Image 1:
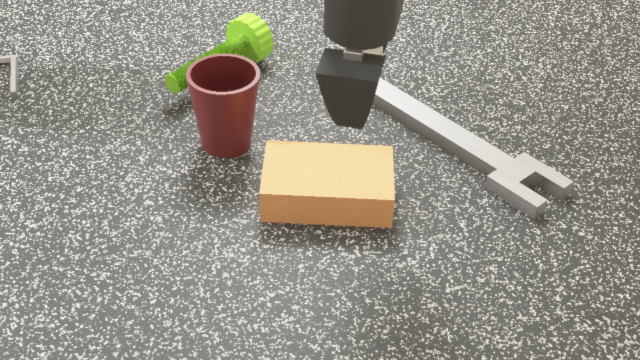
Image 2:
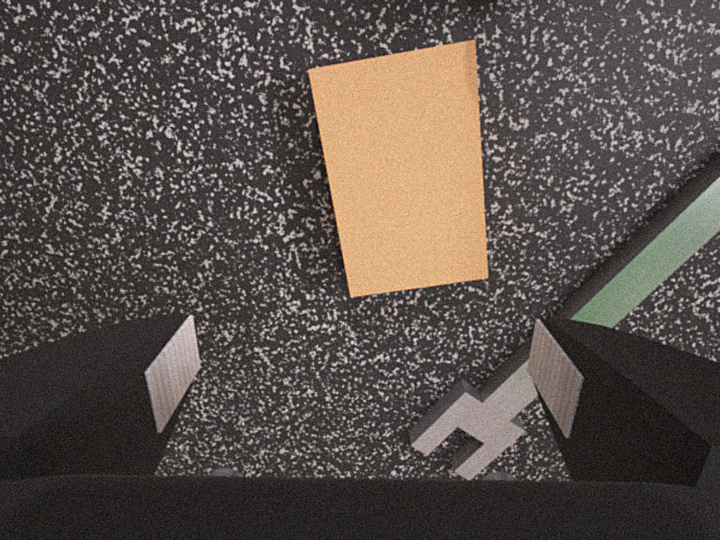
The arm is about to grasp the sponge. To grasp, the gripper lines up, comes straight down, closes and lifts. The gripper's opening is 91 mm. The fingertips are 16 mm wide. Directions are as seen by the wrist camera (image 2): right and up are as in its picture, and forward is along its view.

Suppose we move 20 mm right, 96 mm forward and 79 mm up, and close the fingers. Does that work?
Yes.

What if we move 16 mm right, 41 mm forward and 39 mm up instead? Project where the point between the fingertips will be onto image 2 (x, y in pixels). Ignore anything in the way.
[406, 217]

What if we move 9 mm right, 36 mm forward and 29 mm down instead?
[387, 407]

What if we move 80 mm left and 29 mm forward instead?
[125, 329]

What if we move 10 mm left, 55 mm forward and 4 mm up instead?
[336, 310]

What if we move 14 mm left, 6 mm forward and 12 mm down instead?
[315, 382]

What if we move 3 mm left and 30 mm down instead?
[351, 451]

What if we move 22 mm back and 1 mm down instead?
[364, 362]

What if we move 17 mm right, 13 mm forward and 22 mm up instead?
[420, 263]
